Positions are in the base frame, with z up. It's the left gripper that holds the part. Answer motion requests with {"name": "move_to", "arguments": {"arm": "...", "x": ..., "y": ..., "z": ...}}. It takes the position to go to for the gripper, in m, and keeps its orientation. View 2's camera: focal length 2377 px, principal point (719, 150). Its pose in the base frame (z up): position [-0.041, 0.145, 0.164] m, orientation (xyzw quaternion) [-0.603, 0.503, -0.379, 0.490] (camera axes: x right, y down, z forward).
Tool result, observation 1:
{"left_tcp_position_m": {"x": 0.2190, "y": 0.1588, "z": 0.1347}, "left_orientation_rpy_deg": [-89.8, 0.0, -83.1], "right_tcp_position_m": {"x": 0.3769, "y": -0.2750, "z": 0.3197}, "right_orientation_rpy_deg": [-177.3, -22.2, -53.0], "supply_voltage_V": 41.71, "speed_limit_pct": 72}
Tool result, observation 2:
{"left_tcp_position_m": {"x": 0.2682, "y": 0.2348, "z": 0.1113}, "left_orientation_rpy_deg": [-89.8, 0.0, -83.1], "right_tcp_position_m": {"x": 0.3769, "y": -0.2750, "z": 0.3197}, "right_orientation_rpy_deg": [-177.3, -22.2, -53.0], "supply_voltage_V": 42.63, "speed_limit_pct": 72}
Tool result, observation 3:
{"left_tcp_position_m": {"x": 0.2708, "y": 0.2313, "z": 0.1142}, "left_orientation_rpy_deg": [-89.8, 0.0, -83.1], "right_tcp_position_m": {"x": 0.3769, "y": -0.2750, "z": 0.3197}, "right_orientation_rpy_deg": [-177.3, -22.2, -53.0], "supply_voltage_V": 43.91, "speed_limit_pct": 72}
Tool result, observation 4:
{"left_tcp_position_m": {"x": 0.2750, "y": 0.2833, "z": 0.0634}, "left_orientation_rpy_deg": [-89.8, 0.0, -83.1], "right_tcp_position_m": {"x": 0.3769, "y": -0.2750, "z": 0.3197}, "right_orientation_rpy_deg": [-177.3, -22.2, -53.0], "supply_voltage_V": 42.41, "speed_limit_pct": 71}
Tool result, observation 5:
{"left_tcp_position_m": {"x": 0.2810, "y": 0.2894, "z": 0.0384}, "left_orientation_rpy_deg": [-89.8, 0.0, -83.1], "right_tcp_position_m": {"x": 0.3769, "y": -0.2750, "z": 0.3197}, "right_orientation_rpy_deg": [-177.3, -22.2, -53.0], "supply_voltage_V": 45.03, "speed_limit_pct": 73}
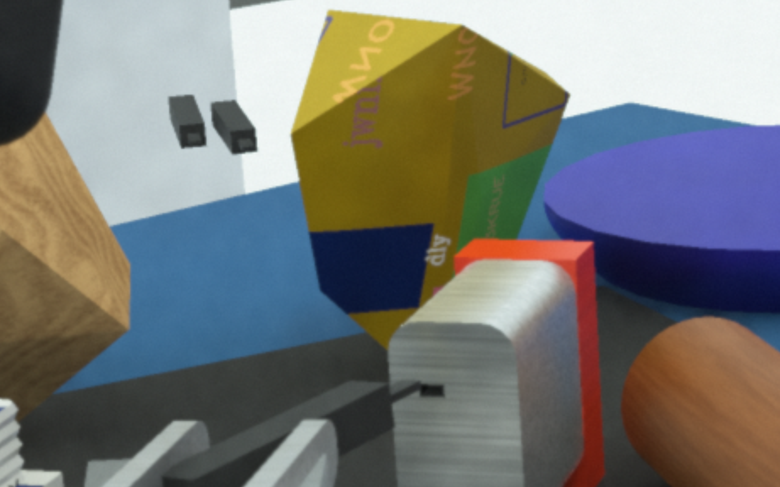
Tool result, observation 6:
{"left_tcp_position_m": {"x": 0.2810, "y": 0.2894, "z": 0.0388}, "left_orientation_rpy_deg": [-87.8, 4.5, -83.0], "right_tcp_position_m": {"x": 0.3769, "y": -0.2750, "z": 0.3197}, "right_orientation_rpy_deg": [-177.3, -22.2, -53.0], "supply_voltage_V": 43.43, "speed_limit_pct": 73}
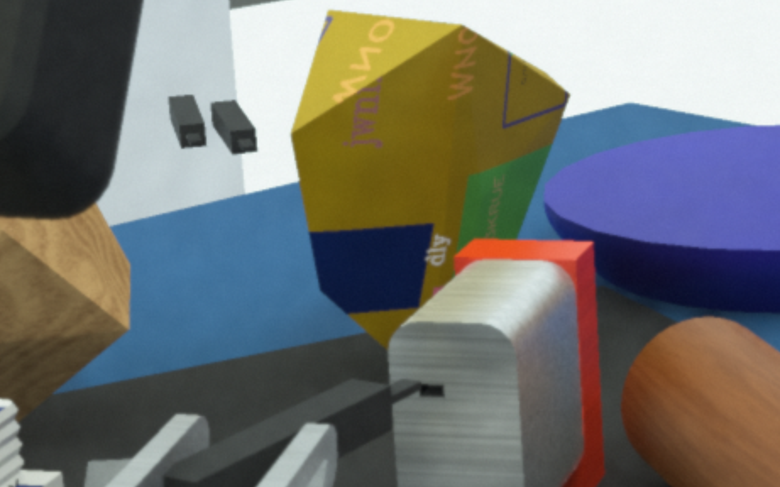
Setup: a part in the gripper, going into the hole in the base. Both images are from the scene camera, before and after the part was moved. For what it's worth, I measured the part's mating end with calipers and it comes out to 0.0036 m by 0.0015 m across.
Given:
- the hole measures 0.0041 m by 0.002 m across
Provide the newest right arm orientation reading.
[-177.3, -22.2, -53.0]
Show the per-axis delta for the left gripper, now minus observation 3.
{"x": 0.0102, "y": 0.0581, "z": -0.0754}
